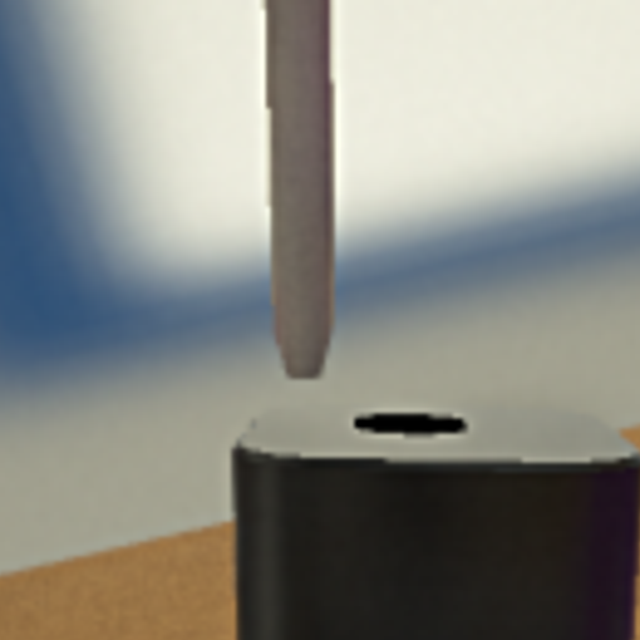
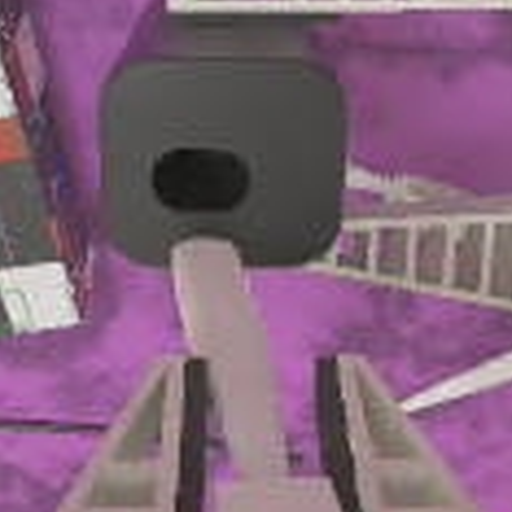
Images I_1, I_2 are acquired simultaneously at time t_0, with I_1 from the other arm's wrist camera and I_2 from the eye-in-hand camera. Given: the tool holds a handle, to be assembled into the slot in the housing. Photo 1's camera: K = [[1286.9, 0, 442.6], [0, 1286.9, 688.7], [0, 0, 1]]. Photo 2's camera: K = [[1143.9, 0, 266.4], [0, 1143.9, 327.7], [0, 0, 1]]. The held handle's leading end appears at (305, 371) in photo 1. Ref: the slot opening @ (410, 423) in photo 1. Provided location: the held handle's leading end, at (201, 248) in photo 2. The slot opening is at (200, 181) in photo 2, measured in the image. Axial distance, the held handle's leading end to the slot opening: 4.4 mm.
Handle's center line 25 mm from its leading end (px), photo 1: (300, 58)
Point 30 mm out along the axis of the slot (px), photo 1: (416, 57)
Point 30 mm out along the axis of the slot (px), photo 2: (195, 245)
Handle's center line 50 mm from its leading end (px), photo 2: (241, 391)
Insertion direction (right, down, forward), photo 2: [-0.03, -0.39, 0.92]
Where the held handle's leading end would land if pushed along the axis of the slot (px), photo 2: (202, 239)
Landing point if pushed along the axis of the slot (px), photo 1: (305, 421)
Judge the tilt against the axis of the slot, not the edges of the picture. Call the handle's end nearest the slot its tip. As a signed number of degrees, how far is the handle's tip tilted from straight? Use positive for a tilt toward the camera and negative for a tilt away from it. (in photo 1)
-7°
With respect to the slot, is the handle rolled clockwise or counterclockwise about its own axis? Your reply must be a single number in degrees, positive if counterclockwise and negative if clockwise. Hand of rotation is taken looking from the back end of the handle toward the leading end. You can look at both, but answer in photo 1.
0
